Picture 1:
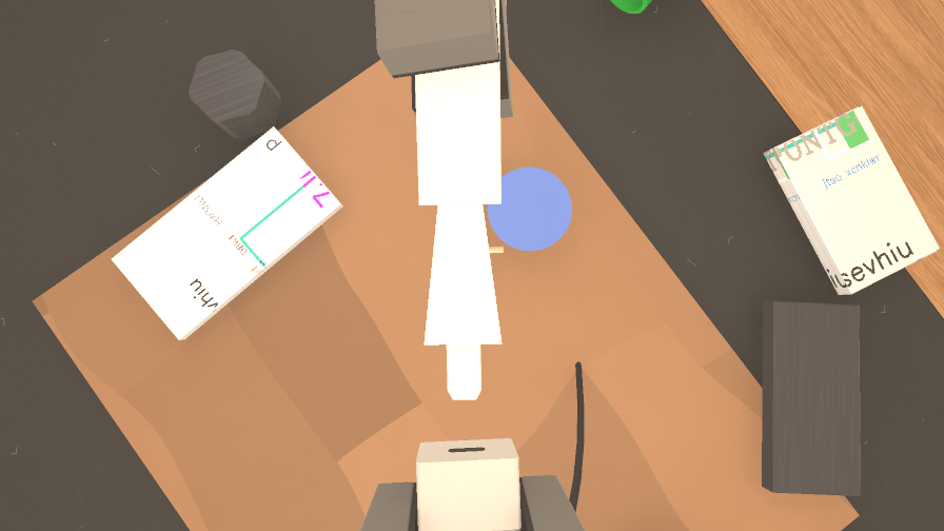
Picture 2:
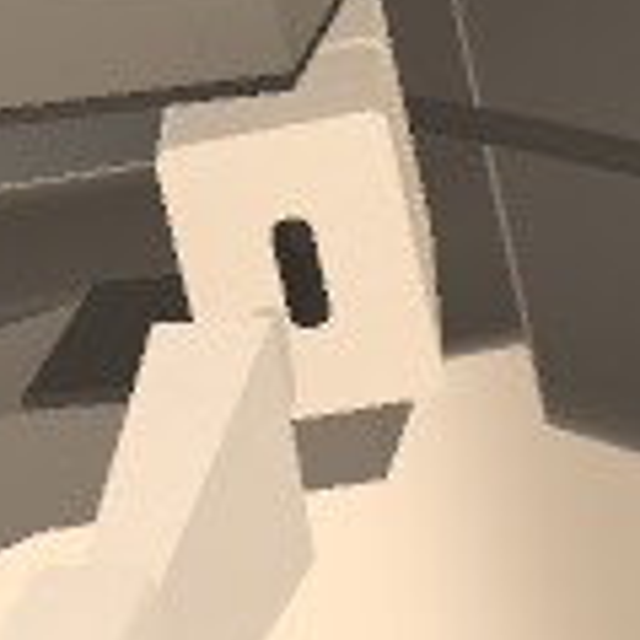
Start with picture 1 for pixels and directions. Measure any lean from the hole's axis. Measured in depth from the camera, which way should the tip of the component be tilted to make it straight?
Toward the camera
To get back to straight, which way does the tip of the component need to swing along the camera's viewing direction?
Toward the camera
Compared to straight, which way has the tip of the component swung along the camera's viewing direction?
Away from the camera
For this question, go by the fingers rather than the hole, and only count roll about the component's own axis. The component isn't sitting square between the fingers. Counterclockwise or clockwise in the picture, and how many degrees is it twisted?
Counterclockwise, 10°
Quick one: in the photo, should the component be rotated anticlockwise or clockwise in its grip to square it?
It should be rotated clockwise in its grip.
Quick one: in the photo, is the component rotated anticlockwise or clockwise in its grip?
It's rotated anticlockwise in its grip.
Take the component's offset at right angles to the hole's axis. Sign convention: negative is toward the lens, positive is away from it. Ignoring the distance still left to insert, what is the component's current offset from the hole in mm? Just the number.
-1.3
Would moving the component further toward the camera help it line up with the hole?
No
